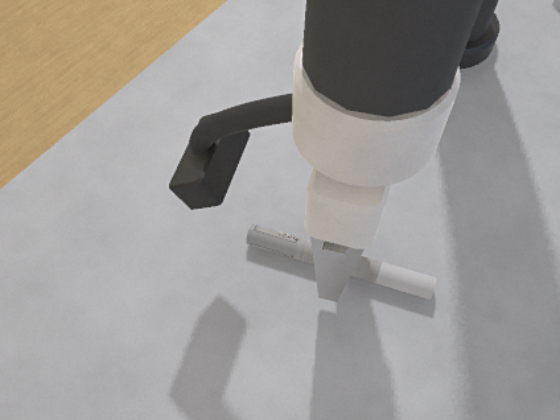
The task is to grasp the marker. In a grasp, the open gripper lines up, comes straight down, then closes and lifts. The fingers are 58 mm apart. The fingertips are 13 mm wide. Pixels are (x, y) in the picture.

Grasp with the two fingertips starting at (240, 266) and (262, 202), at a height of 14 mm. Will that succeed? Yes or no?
No
